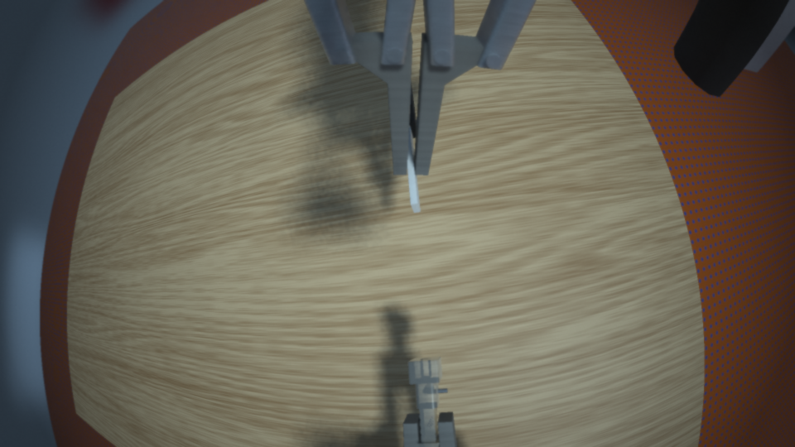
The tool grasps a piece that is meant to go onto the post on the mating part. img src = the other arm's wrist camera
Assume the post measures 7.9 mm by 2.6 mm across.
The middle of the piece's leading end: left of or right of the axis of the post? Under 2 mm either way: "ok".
ok

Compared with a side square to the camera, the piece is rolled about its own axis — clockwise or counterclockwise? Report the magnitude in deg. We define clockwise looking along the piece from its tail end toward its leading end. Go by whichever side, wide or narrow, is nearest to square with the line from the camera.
counterclockwise, 7.2°

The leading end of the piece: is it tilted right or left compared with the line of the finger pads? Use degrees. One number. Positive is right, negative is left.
0.0

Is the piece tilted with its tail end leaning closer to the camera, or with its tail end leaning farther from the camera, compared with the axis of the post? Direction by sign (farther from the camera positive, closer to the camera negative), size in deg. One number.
0.0

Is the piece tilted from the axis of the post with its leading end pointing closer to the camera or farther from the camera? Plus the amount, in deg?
0.0°

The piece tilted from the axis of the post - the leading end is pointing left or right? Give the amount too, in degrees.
0.0°

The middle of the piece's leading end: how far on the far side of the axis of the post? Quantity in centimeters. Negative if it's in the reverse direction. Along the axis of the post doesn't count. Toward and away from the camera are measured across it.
1.31

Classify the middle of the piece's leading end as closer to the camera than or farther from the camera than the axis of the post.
farther

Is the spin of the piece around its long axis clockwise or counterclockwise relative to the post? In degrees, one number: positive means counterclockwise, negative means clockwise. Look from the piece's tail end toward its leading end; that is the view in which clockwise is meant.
0.0

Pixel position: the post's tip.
x=415, y=208

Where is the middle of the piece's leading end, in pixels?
x=425, y=358

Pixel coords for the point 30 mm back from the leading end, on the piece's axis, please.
x=429, y=432

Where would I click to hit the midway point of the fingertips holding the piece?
x=428, y=417

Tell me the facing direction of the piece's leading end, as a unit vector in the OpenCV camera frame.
[-0.06, -0.92, 0.38]

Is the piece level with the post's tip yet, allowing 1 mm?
no

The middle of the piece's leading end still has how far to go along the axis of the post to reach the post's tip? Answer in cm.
5.61 cm

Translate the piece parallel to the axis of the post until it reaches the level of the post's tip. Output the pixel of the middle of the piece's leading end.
x=414, y=221

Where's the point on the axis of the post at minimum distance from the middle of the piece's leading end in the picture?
x=427, y=361
